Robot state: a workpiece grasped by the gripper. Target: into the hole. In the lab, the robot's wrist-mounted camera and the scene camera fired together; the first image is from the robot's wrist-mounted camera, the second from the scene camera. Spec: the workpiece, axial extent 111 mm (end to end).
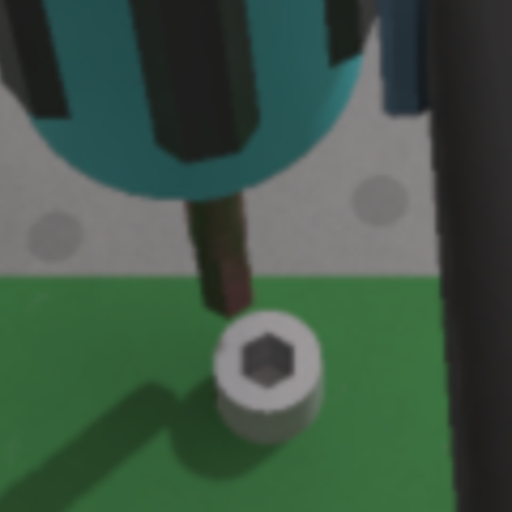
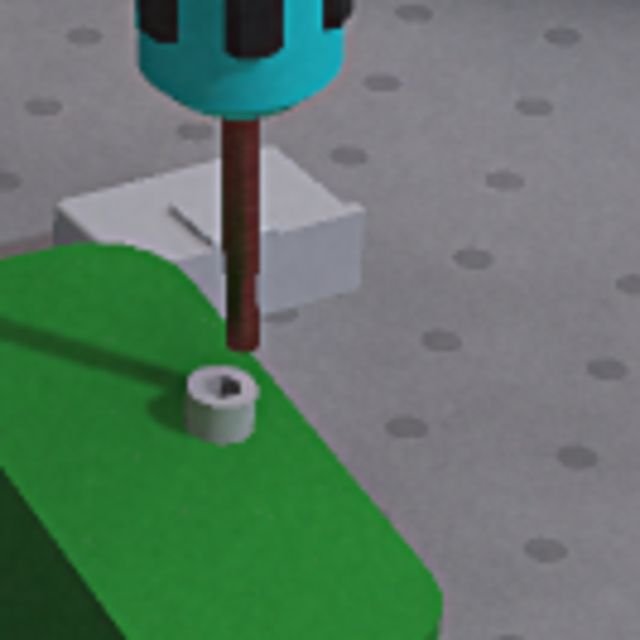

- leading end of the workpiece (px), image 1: (228, 294)
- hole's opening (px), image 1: (267, 360)
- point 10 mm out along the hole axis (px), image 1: (264, 289)
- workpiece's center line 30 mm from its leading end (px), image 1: (196, 91)
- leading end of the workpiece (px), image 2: (242, 344)
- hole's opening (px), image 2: (222, 386)
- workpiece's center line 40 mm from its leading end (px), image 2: (239, 30)
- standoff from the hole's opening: 0.28 cm
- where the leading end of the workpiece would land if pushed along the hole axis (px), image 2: (240, 365)
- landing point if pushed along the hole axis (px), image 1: (229, 313)
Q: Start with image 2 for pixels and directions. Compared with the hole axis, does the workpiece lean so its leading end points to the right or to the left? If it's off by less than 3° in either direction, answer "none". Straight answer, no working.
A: right
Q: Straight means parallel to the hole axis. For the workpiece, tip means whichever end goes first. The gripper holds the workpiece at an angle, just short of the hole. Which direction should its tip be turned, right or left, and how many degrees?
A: Left, 5 degrees
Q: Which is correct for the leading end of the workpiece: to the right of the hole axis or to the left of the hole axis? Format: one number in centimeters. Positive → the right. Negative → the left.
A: 0.17
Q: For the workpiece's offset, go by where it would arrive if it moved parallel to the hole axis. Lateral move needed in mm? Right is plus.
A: -1.7 mm
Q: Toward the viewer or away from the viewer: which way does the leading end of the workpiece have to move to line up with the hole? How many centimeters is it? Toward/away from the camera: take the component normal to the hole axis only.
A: toward, 0.42 cm
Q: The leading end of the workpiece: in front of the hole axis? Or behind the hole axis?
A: behind
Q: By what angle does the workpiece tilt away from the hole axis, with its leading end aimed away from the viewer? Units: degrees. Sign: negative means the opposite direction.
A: 1
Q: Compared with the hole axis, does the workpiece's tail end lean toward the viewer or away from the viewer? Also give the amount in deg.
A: toward, 1°
